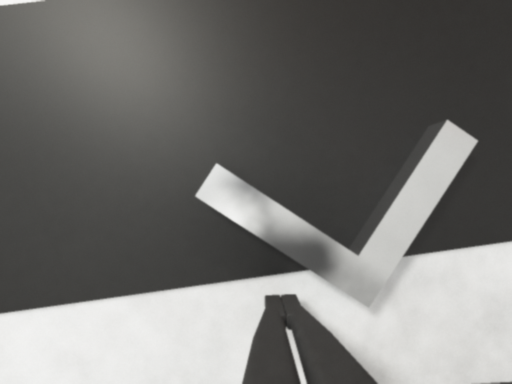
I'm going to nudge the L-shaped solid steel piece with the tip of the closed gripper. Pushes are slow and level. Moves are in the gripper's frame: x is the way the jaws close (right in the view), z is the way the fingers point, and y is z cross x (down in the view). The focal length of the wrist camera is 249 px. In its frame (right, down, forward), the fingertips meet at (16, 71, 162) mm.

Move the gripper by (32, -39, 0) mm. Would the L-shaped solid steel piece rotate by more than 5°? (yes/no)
no

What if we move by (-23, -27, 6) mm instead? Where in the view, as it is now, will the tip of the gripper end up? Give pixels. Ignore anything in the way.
(244, 257)
